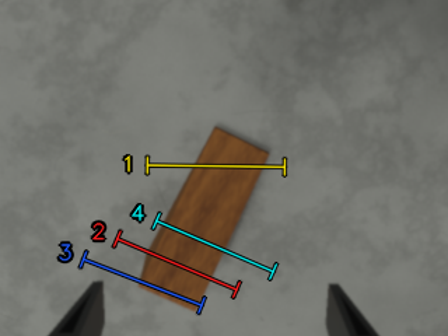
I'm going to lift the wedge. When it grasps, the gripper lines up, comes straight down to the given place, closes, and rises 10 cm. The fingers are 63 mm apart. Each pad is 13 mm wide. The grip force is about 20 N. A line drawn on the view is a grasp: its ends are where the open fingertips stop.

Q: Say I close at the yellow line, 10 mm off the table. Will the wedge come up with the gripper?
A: No.
